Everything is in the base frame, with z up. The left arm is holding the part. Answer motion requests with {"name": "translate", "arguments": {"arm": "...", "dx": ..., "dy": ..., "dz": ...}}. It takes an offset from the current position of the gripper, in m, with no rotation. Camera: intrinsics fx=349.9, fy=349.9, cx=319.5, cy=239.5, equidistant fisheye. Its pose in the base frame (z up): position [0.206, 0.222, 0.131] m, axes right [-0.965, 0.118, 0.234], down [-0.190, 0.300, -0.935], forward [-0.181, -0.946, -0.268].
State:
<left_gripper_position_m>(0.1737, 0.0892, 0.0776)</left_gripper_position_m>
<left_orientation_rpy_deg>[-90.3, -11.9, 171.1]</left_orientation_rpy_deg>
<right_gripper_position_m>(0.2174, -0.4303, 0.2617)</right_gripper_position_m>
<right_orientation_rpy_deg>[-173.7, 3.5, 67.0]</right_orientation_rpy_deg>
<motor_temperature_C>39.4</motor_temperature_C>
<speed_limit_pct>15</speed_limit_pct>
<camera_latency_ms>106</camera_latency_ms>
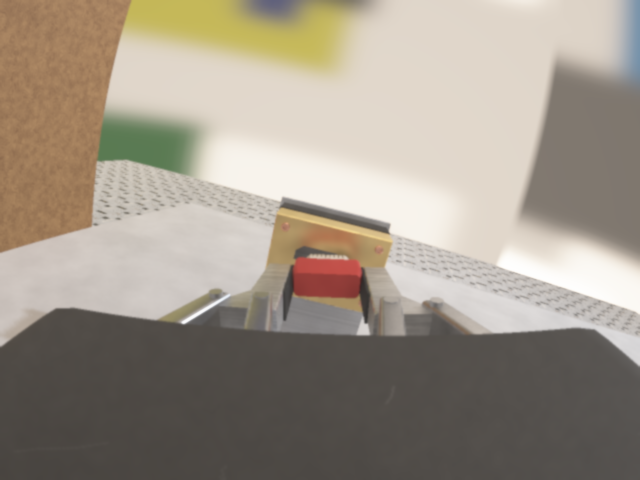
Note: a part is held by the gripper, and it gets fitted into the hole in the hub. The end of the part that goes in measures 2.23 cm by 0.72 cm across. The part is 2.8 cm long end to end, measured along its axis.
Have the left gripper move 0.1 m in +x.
{"name": "translate", "arguments": {"arm": "left", "dx": 0.1000, "dy": 0.0000, "dz": 0.0000}}

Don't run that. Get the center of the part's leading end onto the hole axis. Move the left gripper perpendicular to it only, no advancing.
{"name": "translate", "arguments": {"arm": "left", "dx": 0.0045, "dy": -0.0008, "dz": 0.0000}}
